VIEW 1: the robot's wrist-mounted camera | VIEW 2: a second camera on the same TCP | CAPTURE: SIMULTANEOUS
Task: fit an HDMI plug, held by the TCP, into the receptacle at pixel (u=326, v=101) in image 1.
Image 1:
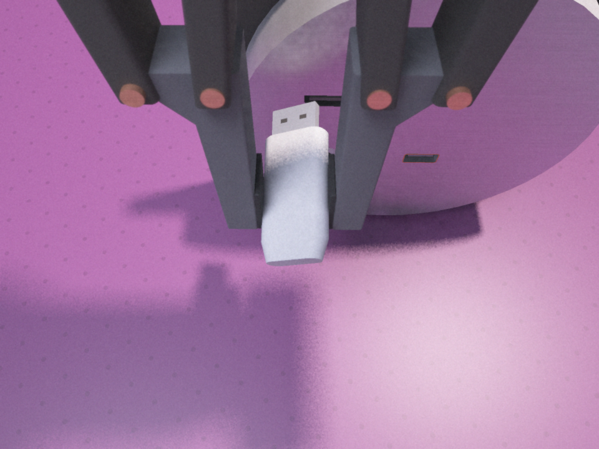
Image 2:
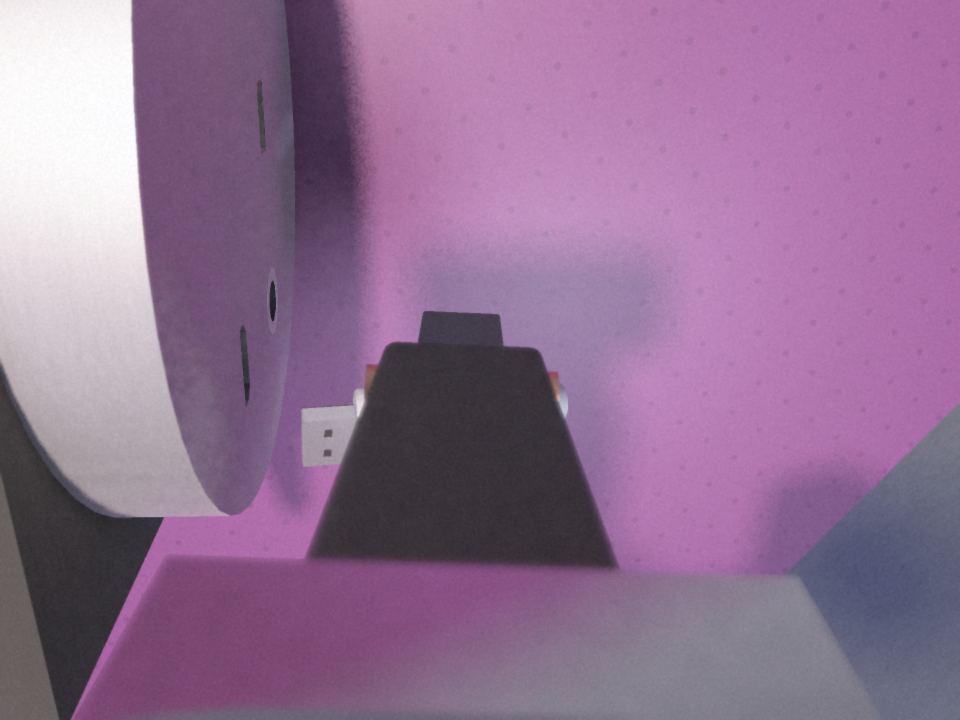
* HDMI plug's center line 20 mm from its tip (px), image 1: [295, 170]
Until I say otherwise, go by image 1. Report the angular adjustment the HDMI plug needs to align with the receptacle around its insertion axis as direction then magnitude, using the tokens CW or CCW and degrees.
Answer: CW 26
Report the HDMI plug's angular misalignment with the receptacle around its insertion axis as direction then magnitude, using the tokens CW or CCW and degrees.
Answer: CCW 26
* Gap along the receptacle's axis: 10.4 mm
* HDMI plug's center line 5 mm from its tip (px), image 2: [331, 432]
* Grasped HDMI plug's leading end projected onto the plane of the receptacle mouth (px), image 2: [241, 434]
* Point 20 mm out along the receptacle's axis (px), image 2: [359, 364]
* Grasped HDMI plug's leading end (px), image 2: [302, 434]
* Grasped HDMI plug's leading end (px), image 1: [296, 109]
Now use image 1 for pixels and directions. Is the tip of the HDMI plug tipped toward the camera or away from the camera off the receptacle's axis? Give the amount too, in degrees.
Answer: 9 degrees toward
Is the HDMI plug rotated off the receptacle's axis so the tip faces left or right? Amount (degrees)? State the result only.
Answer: 1 degree right
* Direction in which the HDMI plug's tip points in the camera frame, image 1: [0.02, -0.95, 0.30]
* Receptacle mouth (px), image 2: [245, 363]
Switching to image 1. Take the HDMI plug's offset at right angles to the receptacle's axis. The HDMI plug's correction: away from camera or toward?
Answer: Away from the camera.
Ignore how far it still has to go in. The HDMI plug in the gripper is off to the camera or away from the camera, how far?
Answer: To the camera, 8.6 mm.
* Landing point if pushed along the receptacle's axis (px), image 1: [297, 83]
